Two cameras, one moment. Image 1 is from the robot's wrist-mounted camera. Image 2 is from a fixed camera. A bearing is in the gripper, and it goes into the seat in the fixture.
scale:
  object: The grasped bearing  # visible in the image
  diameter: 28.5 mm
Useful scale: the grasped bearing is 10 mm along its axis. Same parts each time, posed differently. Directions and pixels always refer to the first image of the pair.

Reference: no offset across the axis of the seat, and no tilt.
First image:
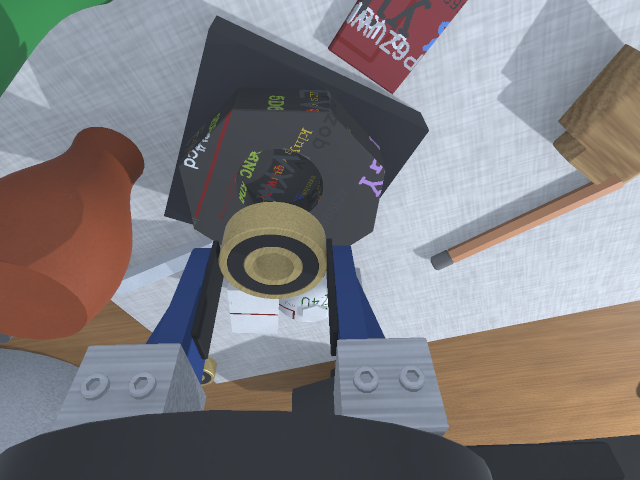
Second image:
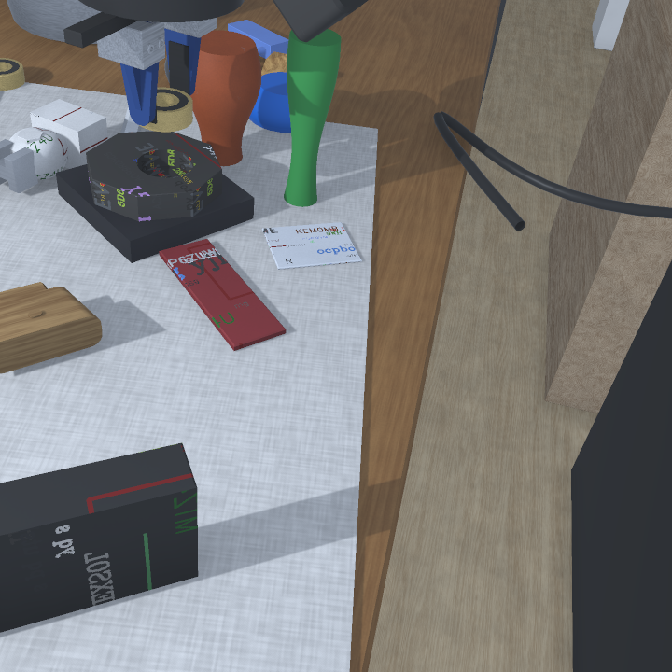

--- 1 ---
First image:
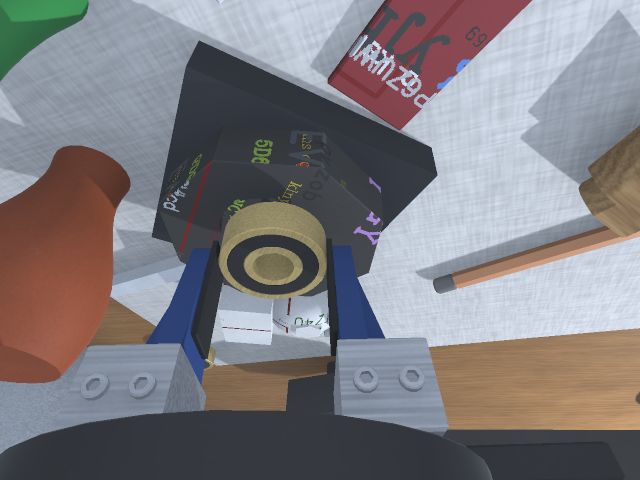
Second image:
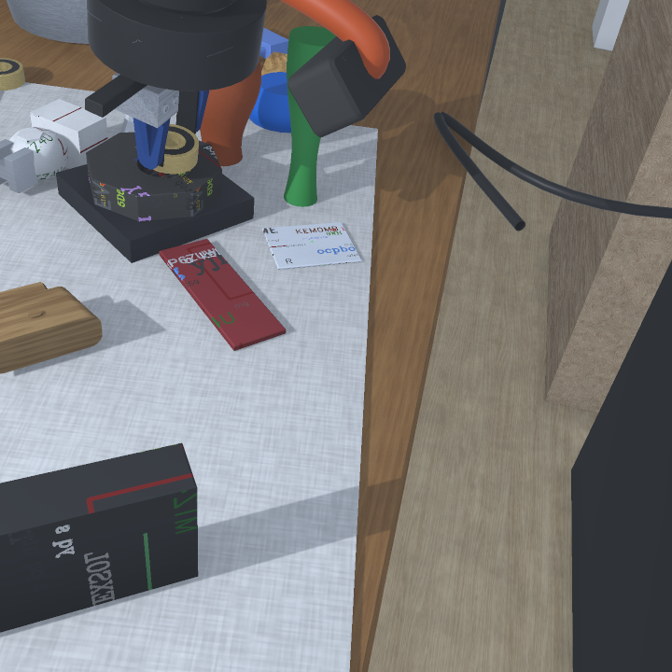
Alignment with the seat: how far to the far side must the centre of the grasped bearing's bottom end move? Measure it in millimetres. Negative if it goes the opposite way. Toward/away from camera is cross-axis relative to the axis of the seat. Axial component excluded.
5.3
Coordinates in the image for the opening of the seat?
(267, 231)
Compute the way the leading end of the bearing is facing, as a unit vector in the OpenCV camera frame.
[-0.03, -0.70, 0.71]

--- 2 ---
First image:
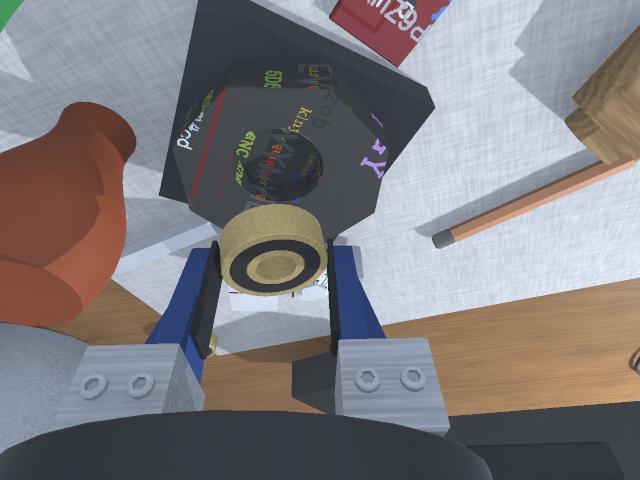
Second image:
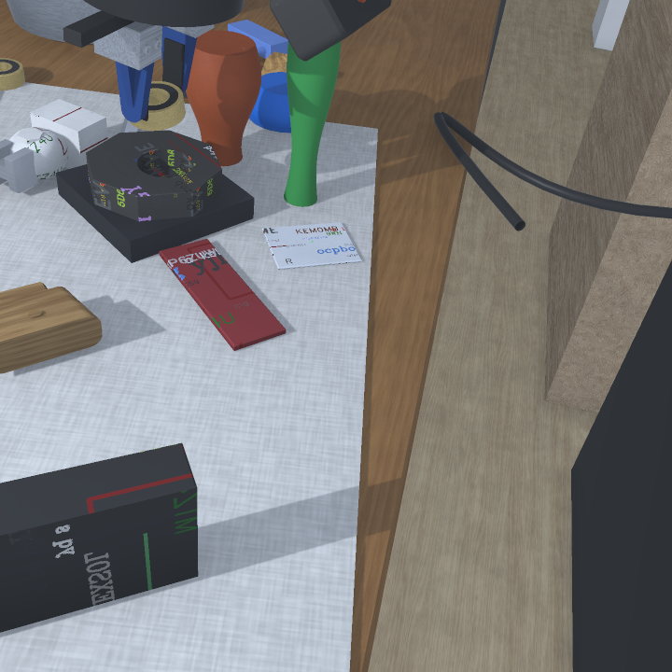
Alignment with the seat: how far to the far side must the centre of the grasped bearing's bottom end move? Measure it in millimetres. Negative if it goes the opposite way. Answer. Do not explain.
-4.8
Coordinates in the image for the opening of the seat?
(277, 168)
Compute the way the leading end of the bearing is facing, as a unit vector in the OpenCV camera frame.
[-0.19, -0.77, 0.61]

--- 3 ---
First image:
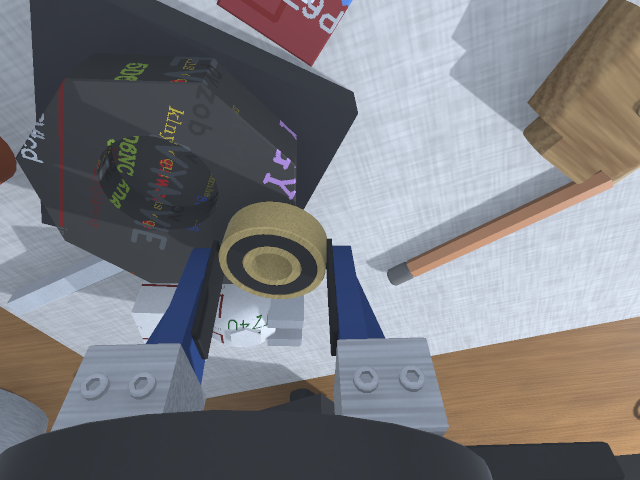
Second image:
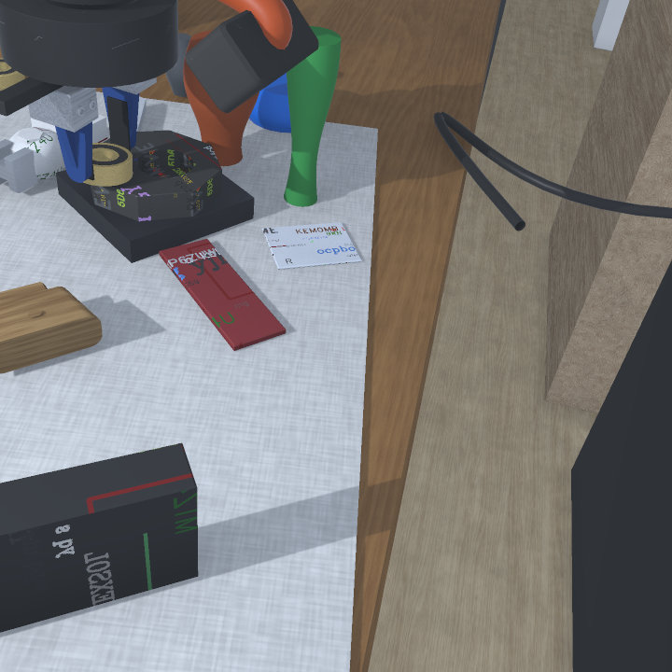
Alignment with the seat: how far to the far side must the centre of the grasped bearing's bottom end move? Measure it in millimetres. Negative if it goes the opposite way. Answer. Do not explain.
-7.3
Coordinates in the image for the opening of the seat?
(159, 187)
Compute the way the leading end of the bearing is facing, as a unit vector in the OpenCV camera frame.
[0.07, -0.70, 0.71]

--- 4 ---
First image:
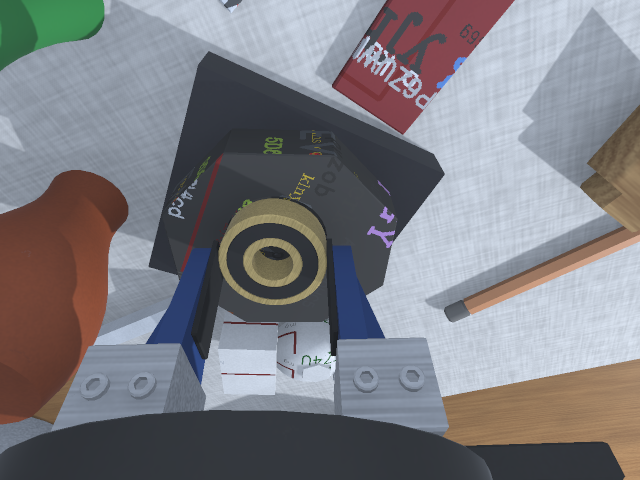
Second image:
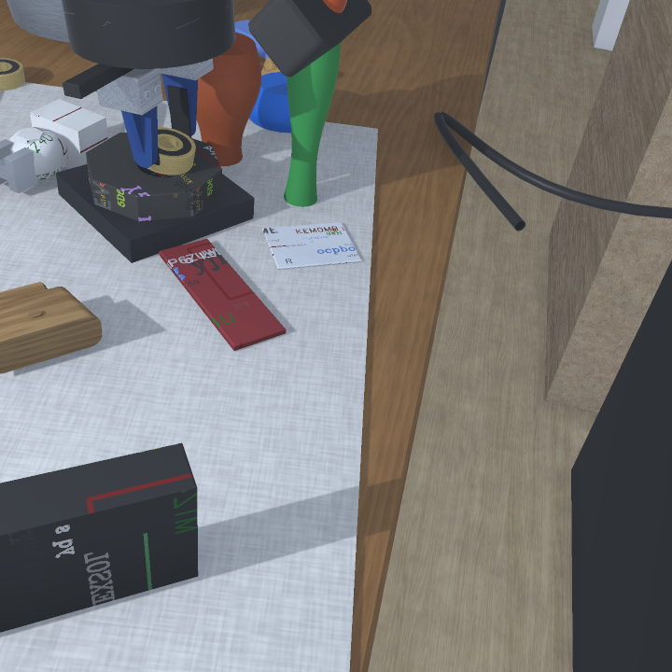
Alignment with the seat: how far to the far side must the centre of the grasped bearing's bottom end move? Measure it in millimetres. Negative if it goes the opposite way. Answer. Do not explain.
-0.1
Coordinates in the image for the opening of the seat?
(277, 238)
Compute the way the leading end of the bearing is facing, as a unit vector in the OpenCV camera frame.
[0.00, -0.50, 0.86]

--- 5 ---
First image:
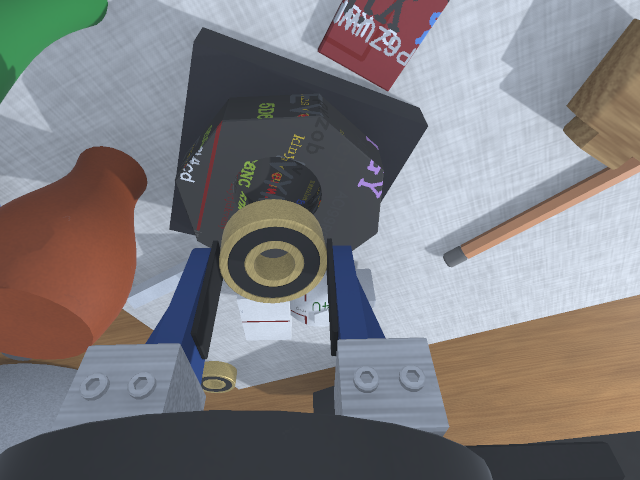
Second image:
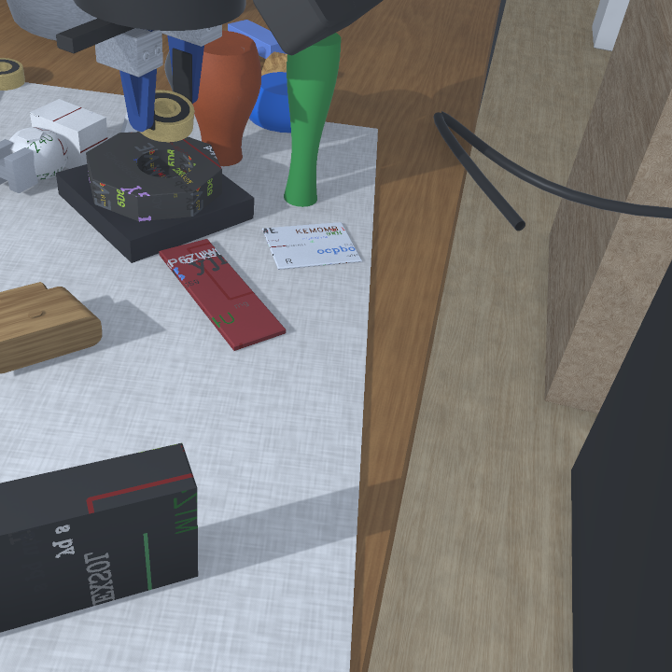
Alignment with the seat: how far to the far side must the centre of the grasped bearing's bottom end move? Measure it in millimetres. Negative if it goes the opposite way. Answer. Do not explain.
0.1
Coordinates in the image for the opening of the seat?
(277, 195)
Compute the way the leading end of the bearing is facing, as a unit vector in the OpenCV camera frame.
[-0.13, -0.58, 0.81]
